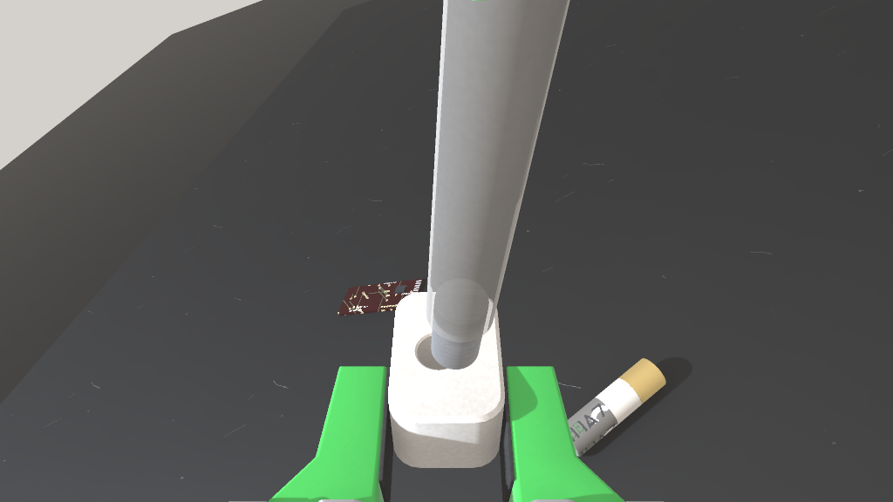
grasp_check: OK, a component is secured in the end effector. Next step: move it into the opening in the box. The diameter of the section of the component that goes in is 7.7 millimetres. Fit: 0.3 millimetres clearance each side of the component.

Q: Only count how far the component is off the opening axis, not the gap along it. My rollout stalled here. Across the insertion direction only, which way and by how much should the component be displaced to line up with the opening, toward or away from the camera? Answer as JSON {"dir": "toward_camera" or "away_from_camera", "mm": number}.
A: {"dir": "away_from_camera", "mm": 10.6}
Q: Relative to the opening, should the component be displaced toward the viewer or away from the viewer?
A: Away from the viewer
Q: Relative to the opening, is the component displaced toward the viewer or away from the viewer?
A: Toward the viewer
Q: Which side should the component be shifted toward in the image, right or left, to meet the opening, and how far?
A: Left, 2.7 mm
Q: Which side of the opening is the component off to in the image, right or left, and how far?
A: Right, 2.7 mm
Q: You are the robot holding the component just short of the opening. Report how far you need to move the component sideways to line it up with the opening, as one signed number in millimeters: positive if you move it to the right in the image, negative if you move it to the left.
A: -2.7 mm
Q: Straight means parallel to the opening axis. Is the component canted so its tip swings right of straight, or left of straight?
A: Left
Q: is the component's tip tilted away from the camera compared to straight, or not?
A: yes
